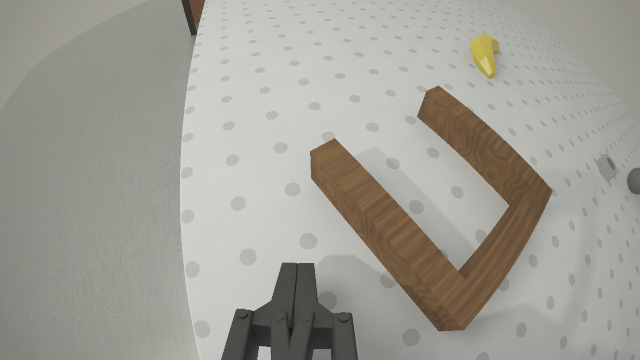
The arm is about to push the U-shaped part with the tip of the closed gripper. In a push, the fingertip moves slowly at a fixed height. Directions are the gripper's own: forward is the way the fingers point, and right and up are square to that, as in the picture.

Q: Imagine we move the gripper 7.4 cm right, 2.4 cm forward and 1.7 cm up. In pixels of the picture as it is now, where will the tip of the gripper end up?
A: (422, 221)

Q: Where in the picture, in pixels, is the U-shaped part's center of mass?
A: (462, 201)

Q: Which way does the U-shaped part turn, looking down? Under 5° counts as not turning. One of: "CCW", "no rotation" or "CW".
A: no rotation
